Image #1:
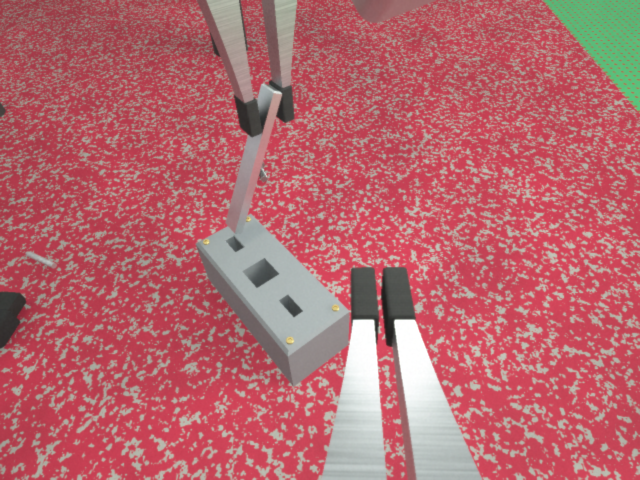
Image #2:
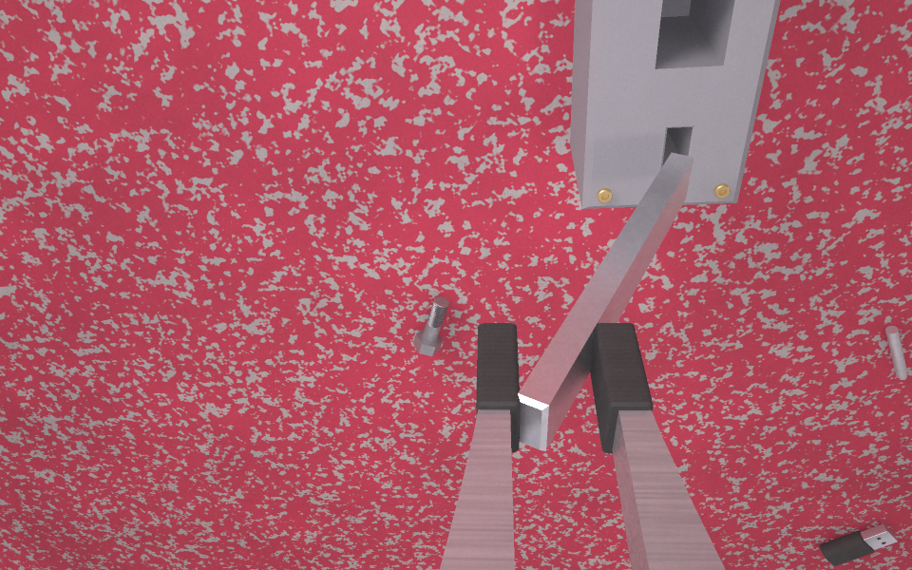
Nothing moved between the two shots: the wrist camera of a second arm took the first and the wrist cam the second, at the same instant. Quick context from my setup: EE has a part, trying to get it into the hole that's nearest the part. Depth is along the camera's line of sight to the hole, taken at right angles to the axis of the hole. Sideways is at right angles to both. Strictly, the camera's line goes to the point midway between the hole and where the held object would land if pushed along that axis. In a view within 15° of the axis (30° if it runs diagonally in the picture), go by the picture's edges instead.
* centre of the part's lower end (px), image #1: [233, 229]
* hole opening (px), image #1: [234, 243]
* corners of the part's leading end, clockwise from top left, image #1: [226, 224], [232, 224], [240, 233], [234, 233]
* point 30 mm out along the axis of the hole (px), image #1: [224, 208]
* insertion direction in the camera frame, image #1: [0.03, 0.66, 0.75]
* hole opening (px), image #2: [677, 151]
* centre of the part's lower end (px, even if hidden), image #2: [679, 174]
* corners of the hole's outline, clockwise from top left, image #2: [667, 129], [693, 127], [686, 172], [662, 173]
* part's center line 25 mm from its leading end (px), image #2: [647, 228]
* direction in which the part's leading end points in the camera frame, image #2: [0.49, -0.58, 0.65]
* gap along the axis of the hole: 11.8 mm
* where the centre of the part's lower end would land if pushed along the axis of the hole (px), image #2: [669, 151]
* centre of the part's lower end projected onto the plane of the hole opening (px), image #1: [236, 242]

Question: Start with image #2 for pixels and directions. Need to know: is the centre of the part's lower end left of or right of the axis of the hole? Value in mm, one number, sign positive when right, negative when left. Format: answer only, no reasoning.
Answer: -1.7

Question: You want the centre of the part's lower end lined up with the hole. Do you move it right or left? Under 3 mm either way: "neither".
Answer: neither

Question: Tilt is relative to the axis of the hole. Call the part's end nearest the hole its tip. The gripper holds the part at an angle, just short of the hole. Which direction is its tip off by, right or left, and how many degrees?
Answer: Right, 24.5 degrees

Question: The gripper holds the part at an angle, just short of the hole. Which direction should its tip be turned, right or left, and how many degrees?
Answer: Left, 24.5 degrees

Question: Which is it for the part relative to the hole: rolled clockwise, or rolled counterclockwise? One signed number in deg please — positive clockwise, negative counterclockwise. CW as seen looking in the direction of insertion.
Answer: 1.8
